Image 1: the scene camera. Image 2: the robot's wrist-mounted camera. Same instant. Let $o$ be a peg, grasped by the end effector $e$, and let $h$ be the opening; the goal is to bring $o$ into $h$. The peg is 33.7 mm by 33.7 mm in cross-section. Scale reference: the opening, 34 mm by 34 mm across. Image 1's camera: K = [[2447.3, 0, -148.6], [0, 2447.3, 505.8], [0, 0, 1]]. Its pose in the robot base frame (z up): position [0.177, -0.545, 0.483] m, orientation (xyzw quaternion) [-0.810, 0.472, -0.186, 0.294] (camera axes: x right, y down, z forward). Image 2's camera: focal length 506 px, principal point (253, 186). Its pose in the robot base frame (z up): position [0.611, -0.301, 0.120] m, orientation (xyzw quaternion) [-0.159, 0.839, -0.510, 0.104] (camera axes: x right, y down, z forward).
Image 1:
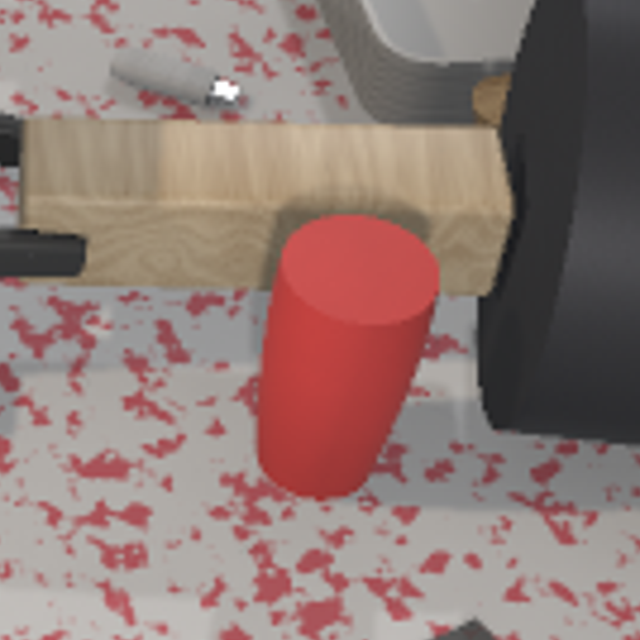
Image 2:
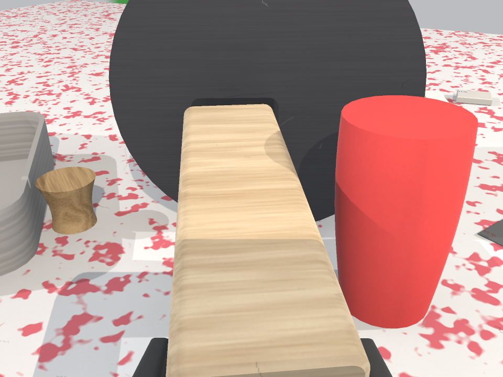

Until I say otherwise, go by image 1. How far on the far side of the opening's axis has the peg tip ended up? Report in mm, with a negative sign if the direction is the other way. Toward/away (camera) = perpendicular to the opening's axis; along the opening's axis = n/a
2
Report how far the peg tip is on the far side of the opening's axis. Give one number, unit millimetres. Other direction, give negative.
2
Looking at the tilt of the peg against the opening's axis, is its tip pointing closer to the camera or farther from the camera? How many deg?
3.9 degrees farther
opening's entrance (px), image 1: (509, 216)
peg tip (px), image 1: (494, 212)
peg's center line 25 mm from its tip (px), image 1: (400, 209)
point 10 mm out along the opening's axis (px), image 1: (471, 212)
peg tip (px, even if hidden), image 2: (229, 145)
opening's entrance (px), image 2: (235, 139)
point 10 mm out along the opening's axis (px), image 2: (234, 149)
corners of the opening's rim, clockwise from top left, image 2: (190, 98), (278, 97), (277, 177), (195, 177)
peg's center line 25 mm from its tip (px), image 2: (233, 173)
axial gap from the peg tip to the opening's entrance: 4 mm
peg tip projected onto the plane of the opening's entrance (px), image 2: (229, 141)
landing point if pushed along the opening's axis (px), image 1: (508, 213)
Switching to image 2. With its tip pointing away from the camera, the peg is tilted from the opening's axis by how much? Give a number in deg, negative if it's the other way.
-0.1
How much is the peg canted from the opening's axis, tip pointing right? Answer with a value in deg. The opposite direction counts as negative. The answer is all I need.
-6.1
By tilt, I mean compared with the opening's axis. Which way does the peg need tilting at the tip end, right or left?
Right
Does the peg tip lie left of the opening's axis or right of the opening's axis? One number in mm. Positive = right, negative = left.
-2
